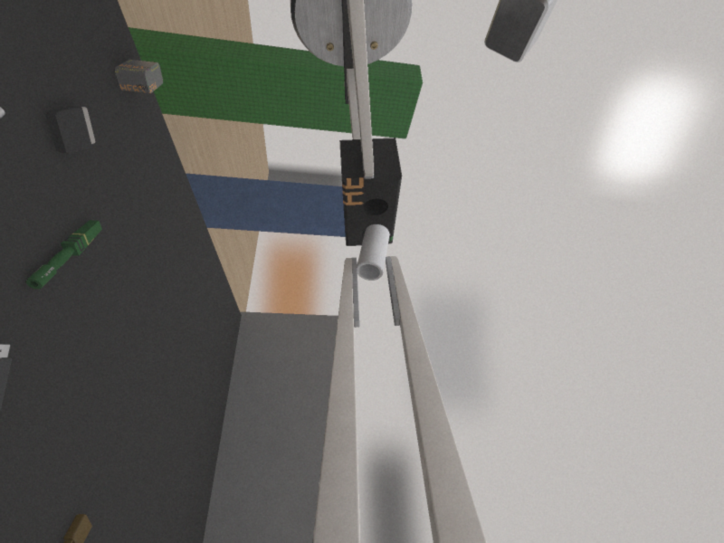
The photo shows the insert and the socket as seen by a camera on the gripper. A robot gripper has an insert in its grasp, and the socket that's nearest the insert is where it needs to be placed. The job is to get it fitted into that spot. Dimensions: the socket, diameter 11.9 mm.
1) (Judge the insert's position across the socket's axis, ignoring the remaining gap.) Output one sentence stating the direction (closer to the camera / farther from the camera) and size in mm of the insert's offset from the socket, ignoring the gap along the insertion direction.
The insert is 6.1 mm farther from the camera.
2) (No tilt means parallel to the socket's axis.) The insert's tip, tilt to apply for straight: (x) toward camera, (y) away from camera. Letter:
x
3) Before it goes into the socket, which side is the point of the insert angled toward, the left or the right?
It's angled toward the right.
